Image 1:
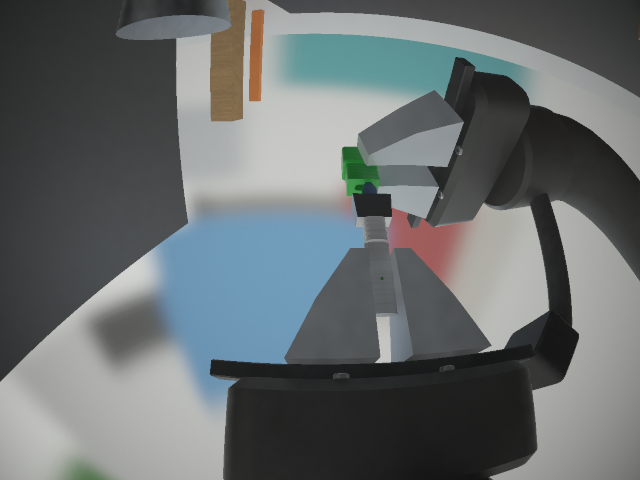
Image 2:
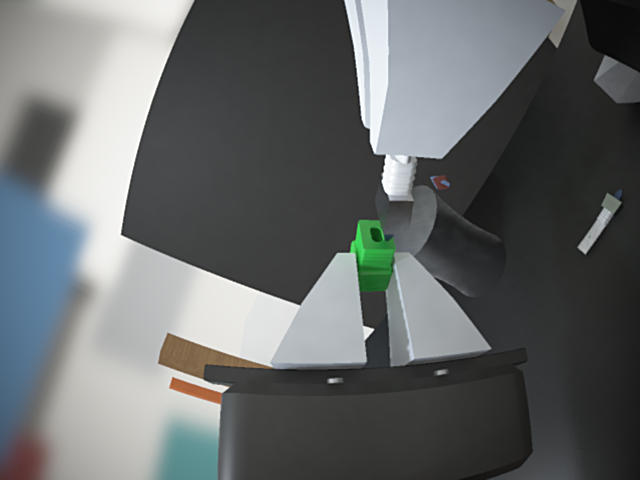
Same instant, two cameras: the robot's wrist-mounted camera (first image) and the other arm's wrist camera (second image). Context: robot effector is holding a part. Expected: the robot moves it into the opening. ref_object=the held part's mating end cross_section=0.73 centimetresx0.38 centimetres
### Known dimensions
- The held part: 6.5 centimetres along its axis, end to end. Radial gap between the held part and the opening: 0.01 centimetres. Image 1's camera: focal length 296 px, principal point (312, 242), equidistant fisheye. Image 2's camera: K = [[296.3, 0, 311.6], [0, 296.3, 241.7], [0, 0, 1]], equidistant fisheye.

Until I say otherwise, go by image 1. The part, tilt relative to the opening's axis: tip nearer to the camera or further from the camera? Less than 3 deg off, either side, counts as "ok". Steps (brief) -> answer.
Tip at (368, 183)
50 mm back along its center line: (380, 279)
If it were straight, that would be at (380, 277)
The difference has a component of 1.4 px further from the camera
At about 1.12 px/mm, that's 1.4 / 1.12 = 1.2 mm
Its tail end leans asin(1.2 / 50) = 1° that way, so its tip points nearer to the camera
Answer: ok
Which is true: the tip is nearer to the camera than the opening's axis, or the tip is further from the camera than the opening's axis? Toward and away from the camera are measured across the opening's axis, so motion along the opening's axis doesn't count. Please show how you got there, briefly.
Image 1: tip at (368, 183), opening at (362, 187)
Image 2: tip at (386, 238), opening at (376, 234)
Let g be the gap along the axis, d the offset away from image 1's camera, and s the offset to the right in image 1
s ≈ 2.9 mm
In image 1 it looks -1.8 mm out along the axis: 0.73 g + 0.69 d - 0.01 s = -1.8
In image 2 it looks -0.7 mm out along the axis: 0.74 g - 0.33 d - 0.59 s = -0.7
Solving: g = 0.2 mm, d = -2.7 mm
Answer: nearer
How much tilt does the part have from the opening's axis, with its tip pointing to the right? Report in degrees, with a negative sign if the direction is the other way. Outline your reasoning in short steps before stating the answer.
Tip at (368, 183)
50 mm back along its center line: (380, 279)
If it were straight, that would be at (380, 277)
The difference has a component of 0.6 px to the left
At about 2.58 px/mm, that's 0.6 / 2.58 = 0.2 mm
Its tail end leans asin(0.2 / 50) = 0° that way
Answer: 0
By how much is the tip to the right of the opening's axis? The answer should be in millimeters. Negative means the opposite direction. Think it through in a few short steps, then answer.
Tip at (368, 183), opening at (362, 187)
Gap along the axis ≈ 0.2 mm
Pushed straight in, it lands at (368, 183)
Its miss has a component of 6.0 px to the right
Scale that way ≈ 2.06 px/mm
Offset = 6.0 / 2.06 = 2.9 mm
Answer: 2.9
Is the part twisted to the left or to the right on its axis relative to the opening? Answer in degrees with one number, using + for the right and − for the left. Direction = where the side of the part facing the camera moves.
0
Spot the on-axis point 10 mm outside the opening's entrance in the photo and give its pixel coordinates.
(364, 203)
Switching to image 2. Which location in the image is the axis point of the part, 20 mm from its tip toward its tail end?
(395, 193)
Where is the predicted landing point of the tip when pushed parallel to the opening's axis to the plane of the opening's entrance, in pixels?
(386, 238)
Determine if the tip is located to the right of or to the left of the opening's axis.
right
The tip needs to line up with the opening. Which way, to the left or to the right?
left
